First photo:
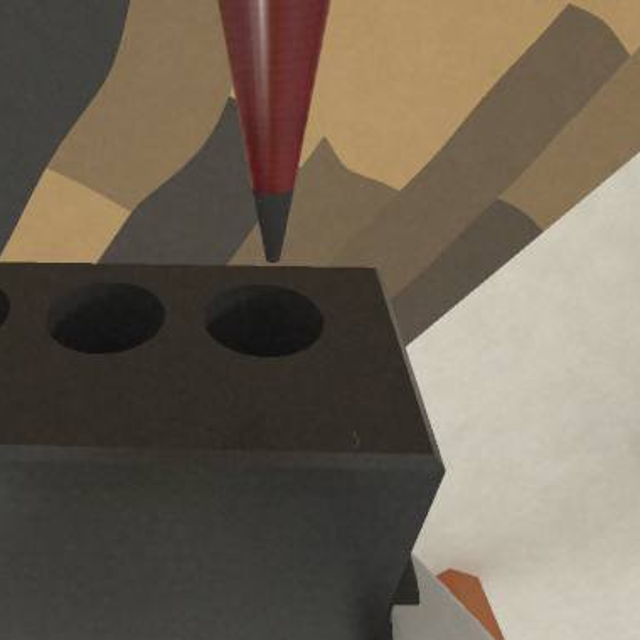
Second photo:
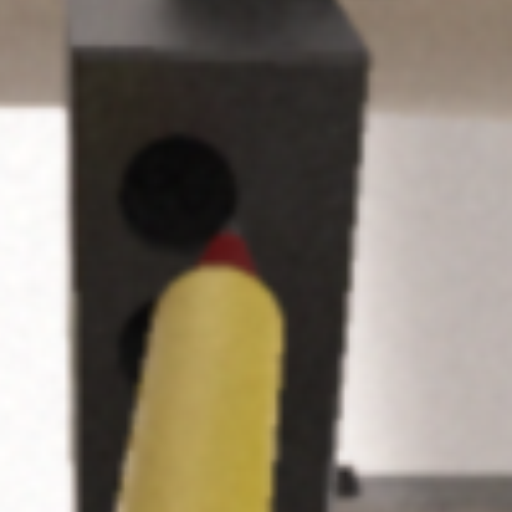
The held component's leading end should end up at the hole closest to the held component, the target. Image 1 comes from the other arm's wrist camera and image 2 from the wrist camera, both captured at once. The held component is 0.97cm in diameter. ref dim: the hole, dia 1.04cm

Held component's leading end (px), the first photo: (272, 260)
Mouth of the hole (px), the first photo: (263, 318)
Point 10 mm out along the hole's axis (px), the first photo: (273, 211)
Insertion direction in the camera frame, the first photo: [0.00, 0.72, 0.70]
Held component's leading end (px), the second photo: (231, 227)
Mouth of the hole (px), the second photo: (178, 196)
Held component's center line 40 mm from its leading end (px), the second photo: (203, 440)
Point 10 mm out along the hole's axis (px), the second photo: (185, 230)
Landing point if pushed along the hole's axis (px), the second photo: (223, 199)
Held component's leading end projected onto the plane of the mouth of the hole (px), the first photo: (263, 347)
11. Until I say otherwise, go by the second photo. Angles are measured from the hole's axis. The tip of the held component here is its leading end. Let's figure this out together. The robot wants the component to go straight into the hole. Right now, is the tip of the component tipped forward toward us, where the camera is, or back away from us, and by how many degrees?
Forward toward us, 2 degrees.
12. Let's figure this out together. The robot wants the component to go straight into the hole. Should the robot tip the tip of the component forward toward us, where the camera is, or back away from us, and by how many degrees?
Back away from us, 2 degrees.
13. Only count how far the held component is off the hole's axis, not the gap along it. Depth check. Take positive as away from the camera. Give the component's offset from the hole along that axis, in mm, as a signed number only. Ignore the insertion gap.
+1
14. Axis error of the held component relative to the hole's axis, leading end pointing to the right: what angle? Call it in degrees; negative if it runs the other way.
8
